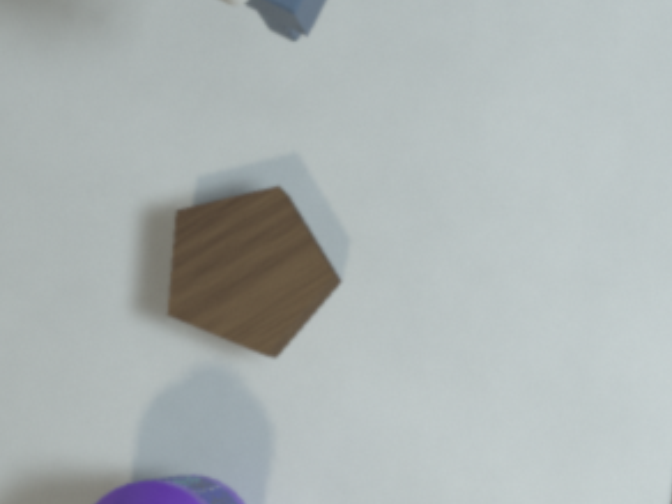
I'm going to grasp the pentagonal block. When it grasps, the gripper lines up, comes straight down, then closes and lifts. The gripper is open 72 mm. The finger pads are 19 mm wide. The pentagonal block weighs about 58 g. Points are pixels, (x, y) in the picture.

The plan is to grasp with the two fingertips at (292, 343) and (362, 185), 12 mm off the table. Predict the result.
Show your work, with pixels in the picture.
Way in: a finger hits the pentagonal block at (267, 337).
Answer: A finger hits the pentagonal block on the way in.
